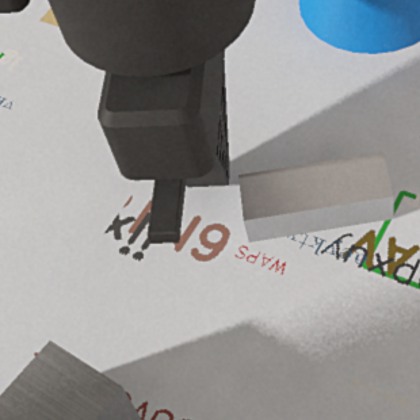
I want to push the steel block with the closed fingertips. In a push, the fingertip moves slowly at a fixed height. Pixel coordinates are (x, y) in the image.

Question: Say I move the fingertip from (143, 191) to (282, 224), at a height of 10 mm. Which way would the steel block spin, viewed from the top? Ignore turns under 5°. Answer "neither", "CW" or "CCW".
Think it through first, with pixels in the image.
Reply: In the image, it goes mostly right.
The center of mass is at (316, 197). Projected to the push's height, it's at (315, 192).
The push's line passes below the center of mass.
Pushing right, below the center of mass, turns it counterclockwise.
Answer: CCW
